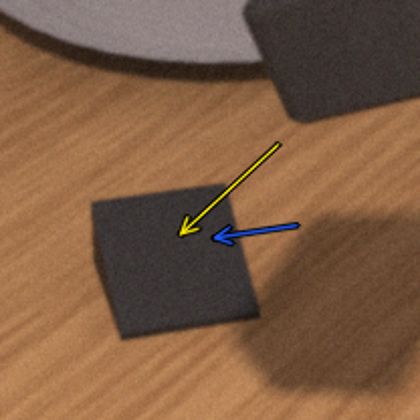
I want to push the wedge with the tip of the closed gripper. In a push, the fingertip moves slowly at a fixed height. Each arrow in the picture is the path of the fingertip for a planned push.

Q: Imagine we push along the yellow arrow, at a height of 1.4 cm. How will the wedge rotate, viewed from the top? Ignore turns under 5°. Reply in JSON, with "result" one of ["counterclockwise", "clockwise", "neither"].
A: {"result": "clockwise"}
